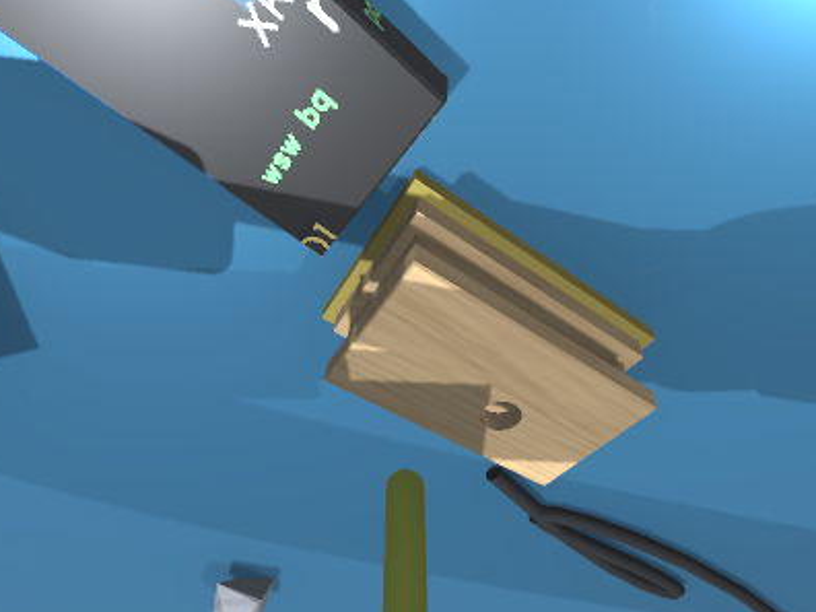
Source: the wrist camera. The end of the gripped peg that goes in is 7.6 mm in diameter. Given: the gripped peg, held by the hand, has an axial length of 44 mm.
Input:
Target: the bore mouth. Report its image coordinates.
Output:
(500,416)

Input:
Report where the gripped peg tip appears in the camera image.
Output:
(405,472)

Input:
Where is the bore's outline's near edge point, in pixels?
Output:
(502,401)

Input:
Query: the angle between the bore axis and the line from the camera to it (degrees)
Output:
47

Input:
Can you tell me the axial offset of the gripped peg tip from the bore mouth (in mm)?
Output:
12.5

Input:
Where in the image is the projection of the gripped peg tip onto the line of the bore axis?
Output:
(503,465)

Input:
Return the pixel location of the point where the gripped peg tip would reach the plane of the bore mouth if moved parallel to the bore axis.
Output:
(408,425)

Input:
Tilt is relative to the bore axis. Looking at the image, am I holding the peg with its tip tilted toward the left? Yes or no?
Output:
Yes

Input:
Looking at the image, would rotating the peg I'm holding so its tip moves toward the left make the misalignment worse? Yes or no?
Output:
Yes

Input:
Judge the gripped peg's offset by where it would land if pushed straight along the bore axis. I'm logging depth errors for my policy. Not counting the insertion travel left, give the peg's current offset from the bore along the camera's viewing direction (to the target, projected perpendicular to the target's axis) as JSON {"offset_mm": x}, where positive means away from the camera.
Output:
{"offset_mm": 2.4}

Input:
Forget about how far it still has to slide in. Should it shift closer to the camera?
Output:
Yes

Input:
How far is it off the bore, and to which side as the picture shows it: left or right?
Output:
18.7 mm to the left

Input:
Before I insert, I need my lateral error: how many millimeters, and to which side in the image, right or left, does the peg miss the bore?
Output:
18.7 mm, left

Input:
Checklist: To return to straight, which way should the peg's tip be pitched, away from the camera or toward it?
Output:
The tip should be pitched 3° away from the camera.

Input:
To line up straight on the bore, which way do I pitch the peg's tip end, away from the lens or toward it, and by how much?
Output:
Away from the lens, 3°
